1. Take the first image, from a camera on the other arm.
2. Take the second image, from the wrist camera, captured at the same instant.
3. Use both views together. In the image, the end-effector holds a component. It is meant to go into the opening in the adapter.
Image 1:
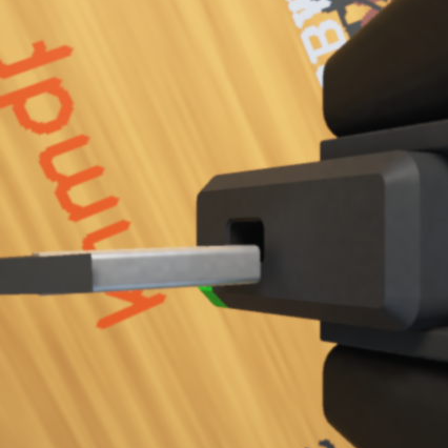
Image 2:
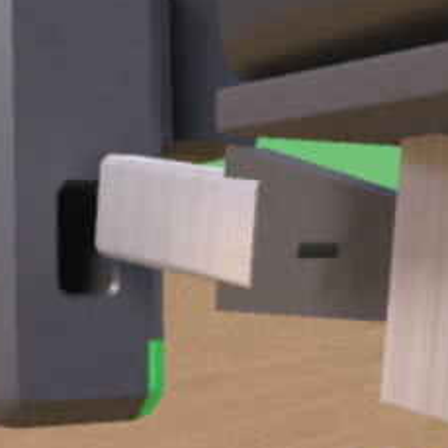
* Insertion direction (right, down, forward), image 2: [-0.68, 0.02, 0.73]
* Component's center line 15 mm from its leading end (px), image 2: (274,235)
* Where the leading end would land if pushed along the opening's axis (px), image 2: (114,206)
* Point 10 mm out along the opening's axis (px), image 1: (119,242)
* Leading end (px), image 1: (248,263)
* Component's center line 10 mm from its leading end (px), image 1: (114,269)
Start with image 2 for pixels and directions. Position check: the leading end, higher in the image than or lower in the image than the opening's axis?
Higher
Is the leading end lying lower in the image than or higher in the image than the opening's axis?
Higher
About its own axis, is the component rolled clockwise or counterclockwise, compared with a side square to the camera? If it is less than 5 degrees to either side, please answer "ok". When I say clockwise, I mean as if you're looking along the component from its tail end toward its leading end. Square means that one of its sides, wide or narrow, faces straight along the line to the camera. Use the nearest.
Counterclockwise
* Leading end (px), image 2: (119,205)
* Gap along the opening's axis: 1 mm
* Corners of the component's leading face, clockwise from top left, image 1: (236,245), (260,245), (261,283), (237,280)
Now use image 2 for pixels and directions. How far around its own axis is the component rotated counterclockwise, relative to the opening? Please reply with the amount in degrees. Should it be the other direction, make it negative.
0
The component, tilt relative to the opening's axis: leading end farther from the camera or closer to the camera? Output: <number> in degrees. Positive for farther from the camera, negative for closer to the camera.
-1
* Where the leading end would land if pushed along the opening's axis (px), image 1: (255,263)
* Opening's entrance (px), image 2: (88,239)
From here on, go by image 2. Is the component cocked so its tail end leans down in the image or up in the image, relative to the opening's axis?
Down
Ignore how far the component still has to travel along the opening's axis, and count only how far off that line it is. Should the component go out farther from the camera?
No
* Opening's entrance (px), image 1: (243,242)
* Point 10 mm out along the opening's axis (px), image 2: (180,231)
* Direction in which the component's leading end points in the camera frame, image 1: [0.85, -0.03, 0.52]
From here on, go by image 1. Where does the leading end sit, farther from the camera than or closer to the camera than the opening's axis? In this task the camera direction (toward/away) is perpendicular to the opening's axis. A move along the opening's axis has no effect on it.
Closer
